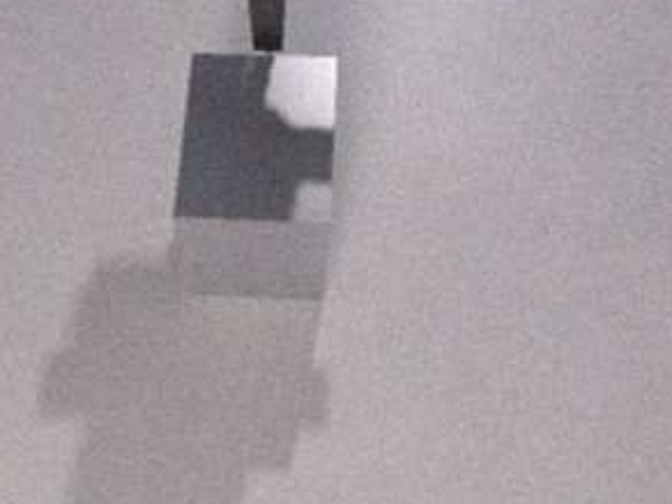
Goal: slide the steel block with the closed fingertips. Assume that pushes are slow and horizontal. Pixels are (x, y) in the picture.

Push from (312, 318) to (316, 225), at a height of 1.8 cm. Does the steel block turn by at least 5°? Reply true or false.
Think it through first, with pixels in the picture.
In the picture, it goes mostly up.
The center of mass is at (260, 180). Projected to the push's height, it's at (261, 200).
The push's line passes right of the center of mass.
Pushing up, right of the center of mass, turns it counterclockwise.
Answer: true
